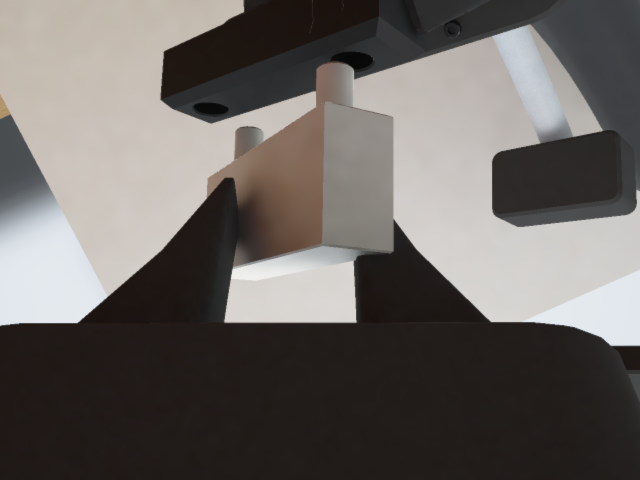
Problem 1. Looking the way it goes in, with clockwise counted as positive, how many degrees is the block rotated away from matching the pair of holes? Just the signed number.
-21
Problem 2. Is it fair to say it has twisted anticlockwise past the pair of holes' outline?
Yes
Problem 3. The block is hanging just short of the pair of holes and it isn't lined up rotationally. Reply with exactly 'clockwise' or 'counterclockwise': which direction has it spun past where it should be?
counterclockwise
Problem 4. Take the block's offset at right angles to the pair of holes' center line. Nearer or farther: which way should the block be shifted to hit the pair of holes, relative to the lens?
Nearer
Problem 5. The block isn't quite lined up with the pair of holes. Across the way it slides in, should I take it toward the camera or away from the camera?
toward
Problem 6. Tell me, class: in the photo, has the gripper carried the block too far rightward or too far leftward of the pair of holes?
It has carried it too far rightward.
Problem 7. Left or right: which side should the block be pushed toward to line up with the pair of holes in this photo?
left
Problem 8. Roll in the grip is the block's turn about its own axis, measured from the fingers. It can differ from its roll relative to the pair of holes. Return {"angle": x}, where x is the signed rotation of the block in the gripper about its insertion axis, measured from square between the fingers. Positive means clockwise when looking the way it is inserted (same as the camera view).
{"angle": 30}
